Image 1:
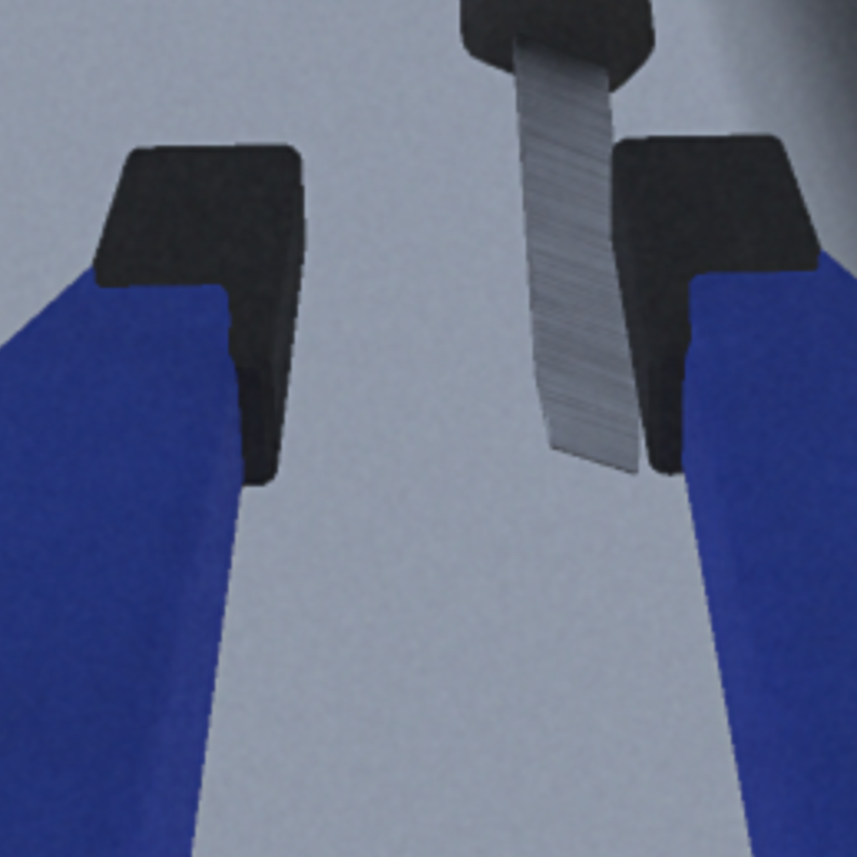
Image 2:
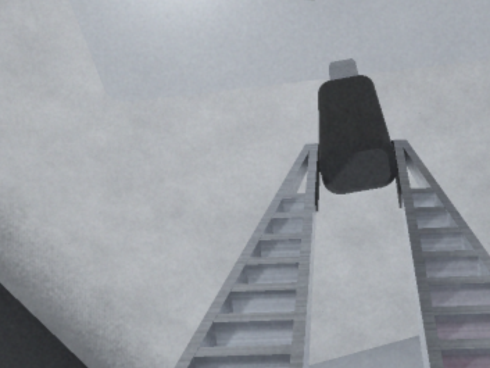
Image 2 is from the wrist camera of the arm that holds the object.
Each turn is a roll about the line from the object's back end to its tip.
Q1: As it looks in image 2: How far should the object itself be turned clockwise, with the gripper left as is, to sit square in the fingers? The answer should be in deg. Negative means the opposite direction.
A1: 7

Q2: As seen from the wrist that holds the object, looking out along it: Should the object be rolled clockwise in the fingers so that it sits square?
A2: yes

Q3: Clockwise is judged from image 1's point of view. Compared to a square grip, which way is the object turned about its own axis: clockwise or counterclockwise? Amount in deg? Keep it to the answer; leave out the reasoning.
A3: clockwise, 7°
